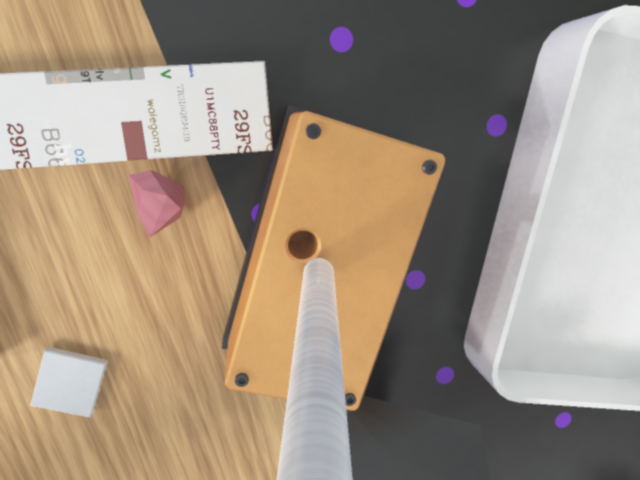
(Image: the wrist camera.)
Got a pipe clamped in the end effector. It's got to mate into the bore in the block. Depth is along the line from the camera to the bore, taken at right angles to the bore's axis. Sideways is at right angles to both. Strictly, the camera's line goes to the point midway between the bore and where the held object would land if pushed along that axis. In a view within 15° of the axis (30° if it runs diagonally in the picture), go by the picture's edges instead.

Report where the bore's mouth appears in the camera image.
[303, 245]

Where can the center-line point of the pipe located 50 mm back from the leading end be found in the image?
[317, 334]

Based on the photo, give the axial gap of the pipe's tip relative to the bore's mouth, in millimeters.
5.6 mm

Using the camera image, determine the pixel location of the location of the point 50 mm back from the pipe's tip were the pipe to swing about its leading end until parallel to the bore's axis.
[350, 339]

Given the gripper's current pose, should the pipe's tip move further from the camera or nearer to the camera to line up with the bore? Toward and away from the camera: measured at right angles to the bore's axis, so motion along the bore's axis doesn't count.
Nearer

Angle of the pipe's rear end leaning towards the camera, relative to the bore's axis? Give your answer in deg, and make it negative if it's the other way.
5.3

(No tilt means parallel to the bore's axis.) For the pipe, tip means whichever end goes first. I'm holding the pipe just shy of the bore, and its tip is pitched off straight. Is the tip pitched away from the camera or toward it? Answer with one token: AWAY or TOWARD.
AWAY

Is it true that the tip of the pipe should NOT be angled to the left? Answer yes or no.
no
